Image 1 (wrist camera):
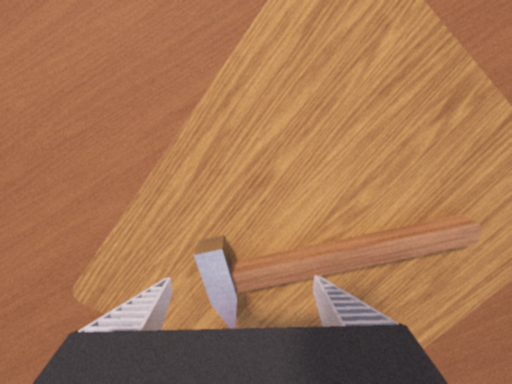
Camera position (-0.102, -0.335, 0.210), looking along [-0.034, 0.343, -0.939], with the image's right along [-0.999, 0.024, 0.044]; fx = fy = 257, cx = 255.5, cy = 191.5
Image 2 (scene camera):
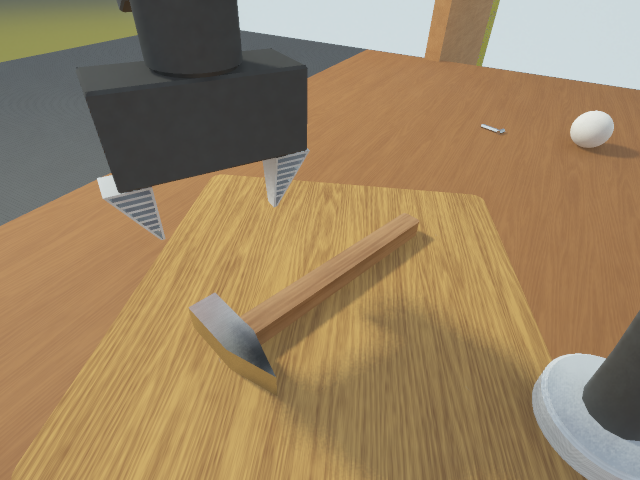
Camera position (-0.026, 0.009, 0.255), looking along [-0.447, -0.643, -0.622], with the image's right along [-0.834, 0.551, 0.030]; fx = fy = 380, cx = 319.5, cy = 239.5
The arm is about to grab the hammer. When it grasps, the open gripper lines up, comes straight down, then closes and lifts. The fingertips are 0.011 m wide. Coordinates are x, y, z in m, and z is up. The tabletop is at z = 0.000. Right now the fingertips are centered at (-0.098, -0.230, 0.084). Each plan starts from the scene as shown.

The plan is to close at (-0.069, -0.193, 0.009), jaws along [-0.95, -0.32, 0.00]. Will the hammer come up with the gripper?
Yes.

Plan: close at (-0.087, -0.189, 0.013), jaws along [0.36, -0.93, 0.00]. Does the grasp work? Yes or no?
Yes

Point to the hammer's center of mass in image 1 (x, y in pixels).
(238, 275)

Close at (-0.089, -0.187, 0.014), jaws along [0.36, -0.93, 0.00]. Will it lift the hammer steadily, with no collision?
Yes.

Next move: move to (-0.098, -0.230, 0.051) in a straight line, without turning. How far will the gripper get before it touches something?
All the way

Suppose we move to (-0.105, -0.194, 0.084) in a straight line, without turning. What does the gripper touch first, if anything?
Nothing
